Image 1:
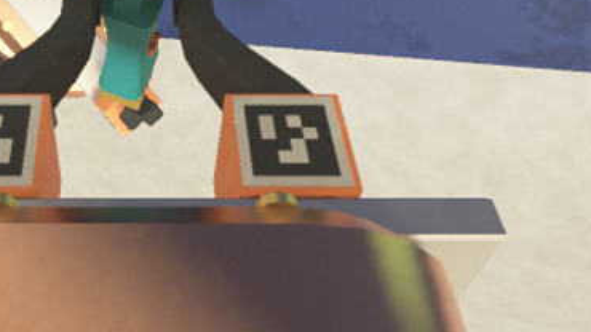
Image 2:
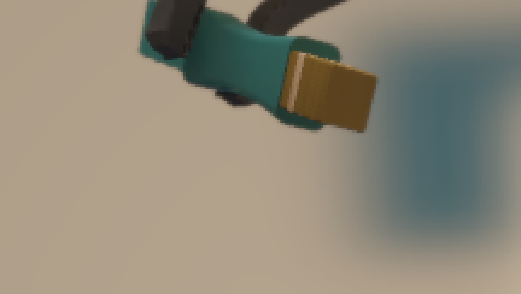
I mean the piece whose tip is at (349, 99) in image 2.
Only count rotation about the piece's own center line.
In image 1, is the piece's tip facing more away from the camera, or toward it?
away
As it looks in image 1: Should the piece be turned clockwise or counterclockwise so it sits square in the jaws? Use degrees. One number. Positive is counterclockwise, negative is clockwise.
21
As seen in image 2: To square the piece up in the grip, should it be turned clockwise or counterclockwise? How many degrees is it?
clockwise, 21°
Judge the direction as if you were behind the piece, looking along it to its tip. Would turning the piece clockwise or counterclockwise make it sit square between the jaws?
counterclockwise
